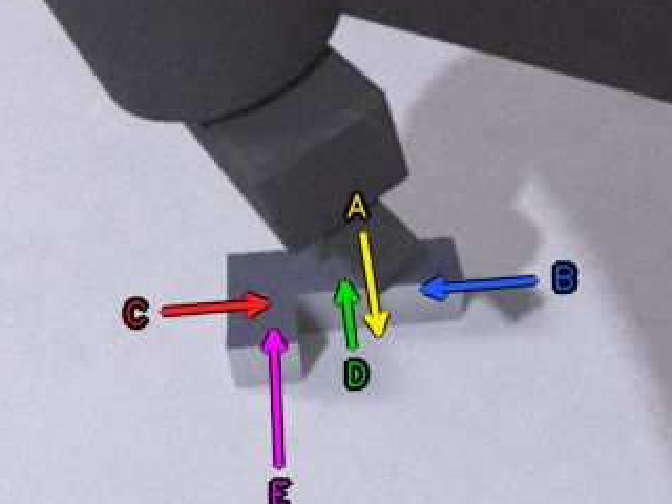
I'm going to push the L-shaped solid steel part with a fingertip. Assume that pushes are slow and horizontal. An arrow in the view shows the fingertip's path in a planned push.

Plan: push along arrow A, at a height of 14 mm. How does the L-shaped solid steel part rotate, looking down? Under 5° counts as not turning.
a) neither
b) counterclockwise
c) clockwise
c
